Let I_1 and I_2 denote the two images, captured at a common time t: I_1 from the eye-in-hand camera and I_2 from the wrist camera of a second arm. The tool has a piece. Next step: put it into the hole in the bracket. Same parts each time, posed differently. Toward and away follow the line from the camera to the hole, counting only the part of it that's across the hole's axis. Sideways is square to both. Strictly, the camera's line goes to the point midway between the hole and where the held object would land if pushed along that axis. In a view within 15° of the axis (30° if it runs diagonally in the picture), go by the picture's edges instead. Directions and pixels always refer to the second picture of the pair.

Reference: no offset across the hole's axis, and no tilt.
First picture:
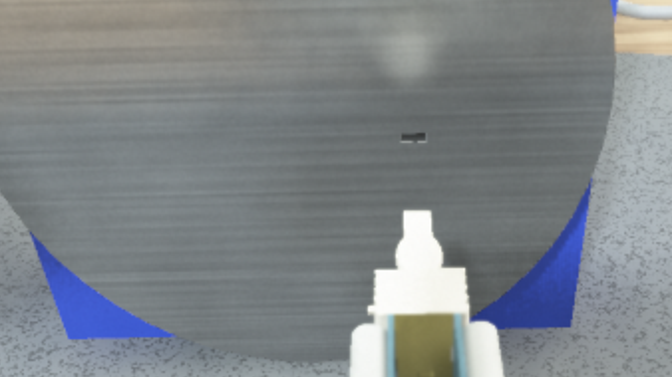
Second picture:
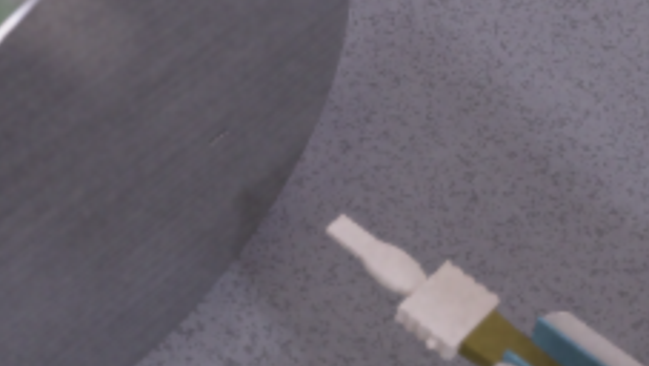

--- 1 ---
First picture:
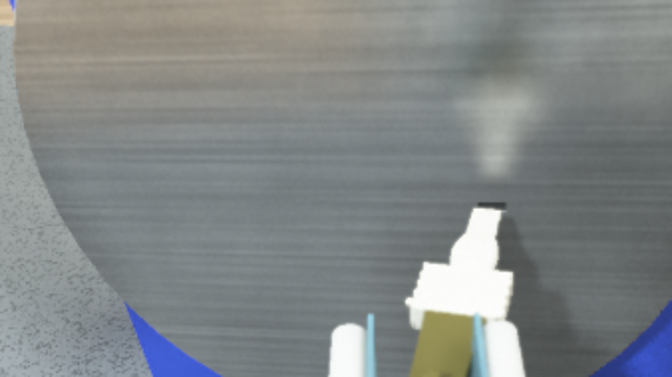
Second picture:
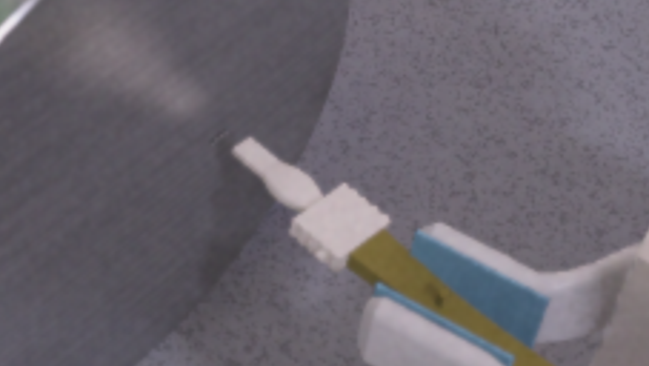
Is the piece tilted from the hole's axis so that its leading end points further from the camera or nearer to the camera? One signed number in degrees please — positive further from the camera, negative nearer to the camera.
1
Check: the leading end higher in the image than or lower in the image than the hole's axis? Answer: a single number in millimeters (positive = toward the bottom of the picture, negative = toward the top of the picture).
-1
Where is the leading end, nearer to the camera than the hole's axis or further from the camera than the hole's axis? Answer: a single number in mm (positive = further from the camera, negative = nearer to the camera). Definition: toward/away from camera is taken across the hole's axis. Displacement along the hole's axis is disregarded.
-2
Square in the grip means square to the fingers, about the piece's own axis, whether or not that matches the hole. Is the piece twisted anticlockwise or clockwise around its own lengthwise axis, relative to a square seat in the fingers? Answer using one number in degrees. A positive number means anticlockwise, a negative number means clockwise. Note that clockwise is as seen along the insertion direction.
0

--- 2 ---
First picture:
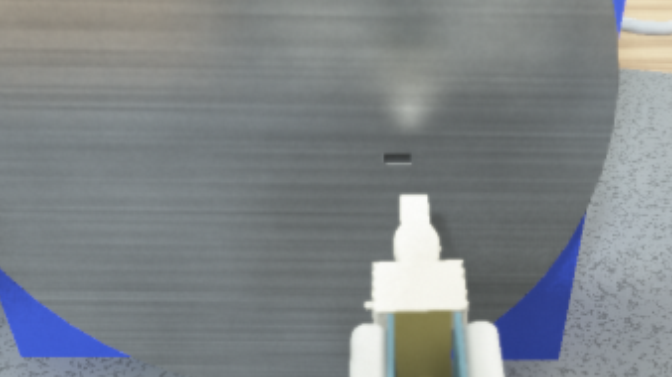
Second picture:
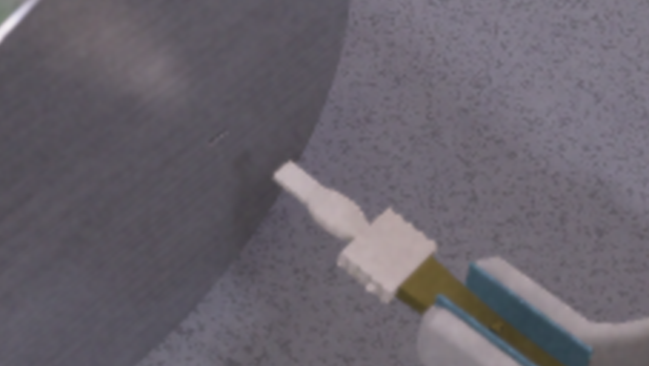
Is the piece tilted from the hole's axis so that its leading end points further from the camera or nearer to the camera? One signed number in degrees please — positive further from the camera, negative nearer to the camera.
-4
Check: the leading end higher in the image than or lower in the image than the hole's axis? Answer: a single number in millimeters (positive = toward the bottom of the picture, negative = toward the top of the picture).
-2
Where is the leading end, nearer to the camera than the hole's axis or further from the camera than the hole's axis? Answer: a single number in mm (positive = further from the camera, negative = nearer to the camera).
1
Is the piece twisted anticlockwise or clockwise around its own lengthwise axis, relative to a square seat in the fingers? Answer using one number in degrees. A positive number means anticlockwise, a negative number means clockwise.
0
